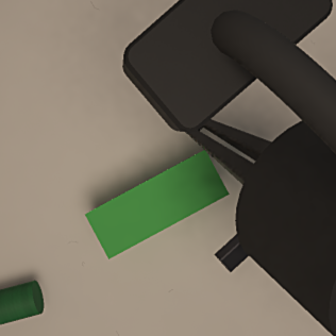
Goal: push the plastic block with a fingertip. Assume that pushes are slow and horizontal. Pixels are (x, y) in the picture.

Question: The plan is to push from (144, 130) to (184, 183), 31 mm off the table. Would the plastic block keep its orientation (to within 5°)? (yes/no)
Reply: no
